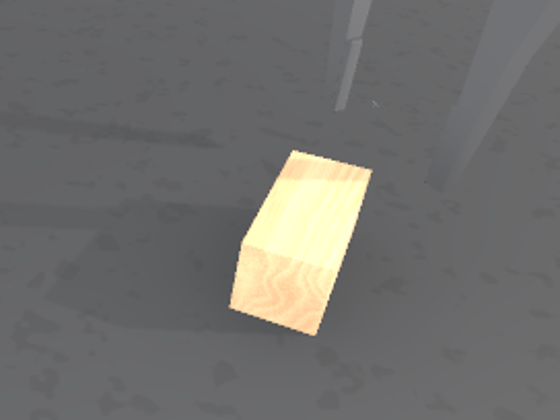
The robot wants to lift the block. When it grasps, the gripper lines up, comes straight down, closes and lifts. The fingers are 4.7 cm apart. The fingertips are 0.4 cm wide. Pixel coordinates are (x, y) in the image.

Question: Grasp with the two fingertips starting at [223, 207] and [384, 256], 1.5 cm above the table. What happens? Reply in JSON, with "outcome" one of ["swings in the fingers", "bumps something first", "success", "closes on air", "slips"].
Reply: {"outcome": "success"}
